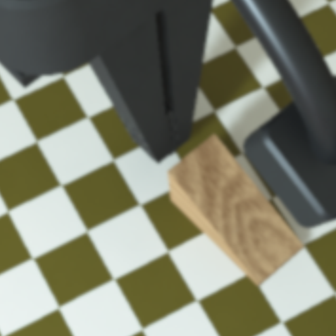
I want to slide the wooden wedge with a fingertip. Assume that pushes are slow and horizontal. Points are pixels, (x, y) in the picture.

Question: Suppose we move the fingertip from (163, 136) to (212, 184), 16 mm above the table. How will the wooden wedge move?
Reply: It slides along with almost no turn.
